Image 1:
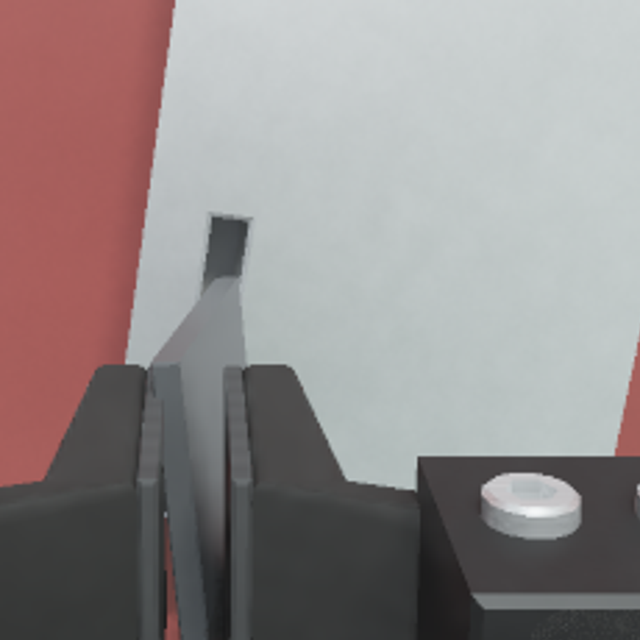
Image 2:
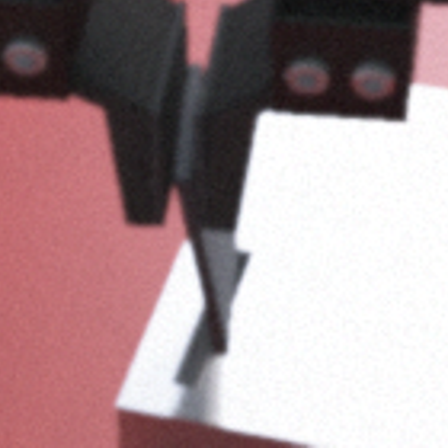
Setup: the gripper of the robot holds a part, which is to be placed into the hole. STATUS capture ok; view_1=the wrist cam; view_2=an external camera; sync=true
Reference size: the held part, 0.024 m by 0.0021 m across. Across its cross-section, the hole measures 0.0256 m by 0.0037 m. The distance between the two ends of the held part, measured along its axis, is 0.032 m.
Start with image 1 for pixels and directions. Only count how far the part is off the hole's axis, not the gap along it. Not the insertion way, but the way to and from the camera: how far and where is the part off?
3.4 mm too far from the camera

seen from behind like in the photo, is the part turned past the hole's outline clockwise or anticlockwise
anticlockwise

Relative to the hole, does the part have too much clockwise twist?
No.

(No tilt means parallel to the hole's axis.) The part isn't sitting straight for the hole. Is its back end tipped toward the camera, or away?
Toward

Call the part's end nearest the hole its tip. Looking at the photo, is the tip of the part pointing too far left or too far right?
It's pointing too far right.

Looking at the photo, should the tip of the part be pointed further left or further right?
It should be pointed further left.

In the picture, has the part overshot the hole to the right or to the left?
It has overshot to the right.

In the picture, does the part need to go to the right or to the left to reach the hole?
It needs to go to the left.

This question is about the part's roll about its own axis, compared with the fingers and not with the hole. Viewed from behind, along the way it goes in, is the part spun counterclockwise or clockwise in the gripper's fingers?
counterclockwise
